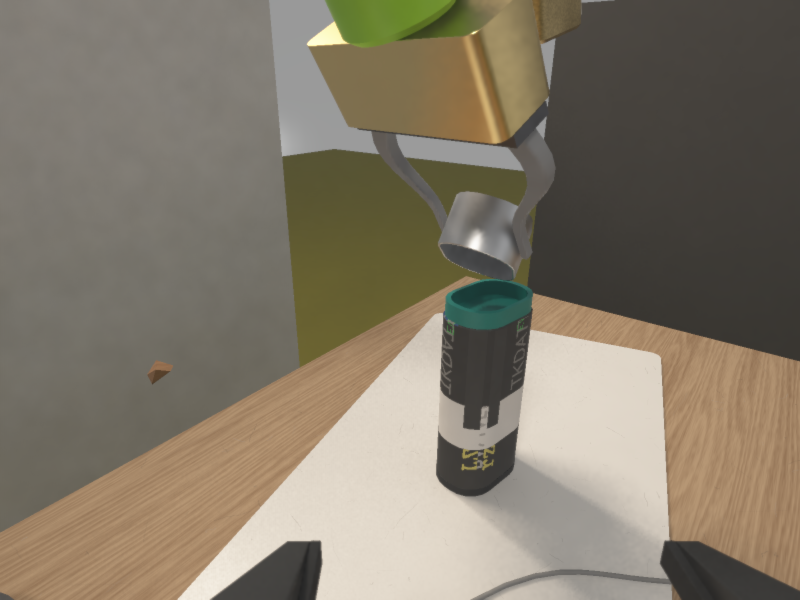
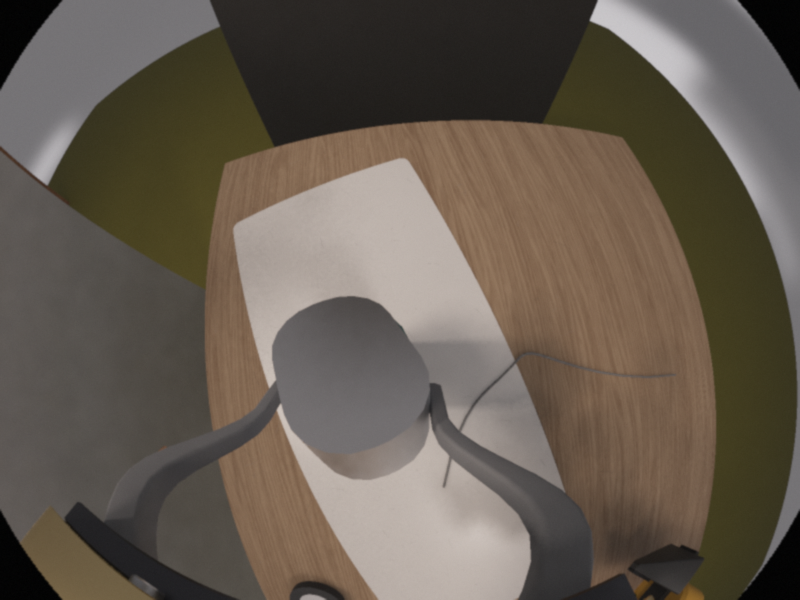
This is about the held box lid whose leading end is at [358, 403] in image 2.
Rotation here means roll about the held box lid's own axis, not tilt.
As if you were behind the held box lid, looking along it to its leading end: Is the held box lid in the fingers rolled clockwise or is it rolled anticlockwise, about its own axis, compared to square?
Anticlockwise
